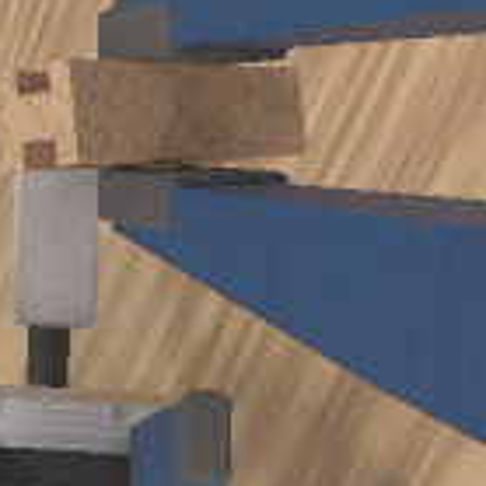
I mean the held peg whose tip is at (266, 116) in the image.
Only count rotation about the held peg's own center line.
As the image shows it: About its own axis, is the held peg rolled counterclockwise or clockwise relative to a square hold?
counterclockwise
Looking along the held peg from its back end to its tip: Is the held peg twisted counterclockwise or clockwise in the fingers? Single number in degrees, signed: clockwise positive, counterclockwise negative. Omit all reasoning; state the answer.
-7.7
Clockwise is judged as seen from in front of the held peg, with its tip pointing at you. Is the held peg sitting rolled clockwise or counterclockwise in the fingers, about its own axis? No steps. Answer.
clockwise
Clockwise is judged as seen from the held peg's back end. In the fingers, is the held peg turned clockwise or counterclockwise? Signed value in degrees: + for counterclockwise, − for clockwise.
7.7
